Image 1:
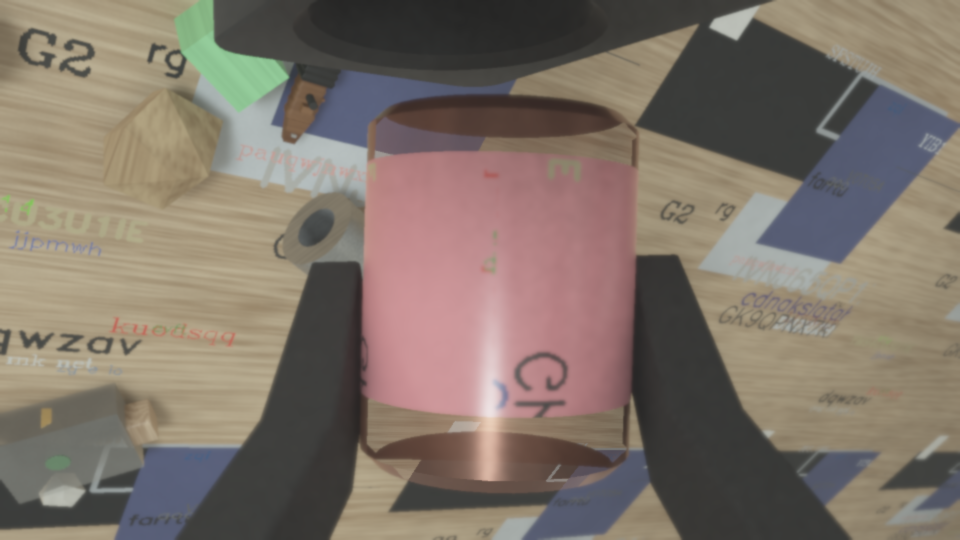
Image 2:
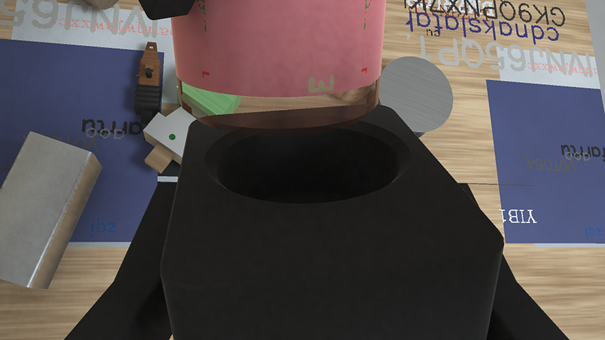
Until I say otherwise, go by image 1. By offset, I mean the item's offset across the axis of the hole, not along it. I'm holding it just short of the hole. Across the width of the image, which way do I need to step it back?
To the left.

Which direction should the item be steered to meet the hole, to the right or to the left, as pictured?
It should be steered to the left.

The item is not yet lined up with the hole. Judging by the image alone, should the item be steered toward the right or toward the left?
Toward the left

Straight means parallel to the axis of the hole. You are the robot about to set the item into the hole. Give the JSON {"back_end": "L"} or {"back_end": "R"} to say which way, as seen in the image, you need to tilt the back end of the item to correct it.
{"back_end": "R"}
